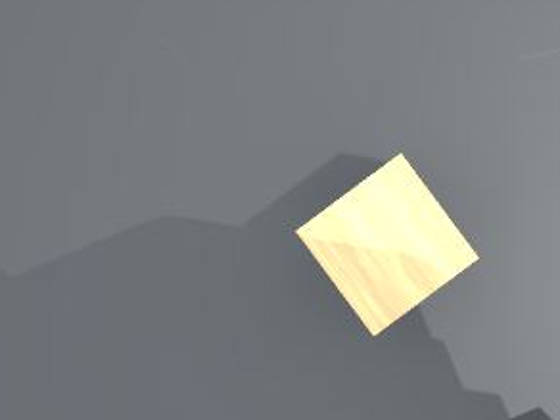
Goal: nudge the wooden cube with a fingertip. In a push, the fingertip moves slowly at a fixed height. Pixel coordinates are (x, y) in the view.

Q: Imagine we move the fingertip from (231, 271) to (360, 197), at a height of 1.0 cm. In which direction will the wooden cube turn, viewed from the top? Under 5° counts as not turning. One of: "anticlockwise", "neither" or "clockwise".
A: clockwise

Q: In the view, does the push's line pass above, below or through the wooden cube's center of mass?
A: Above it

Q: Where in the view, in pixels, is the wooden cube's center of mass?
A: (391, 245)

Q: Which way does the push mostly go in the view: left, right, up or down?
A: right
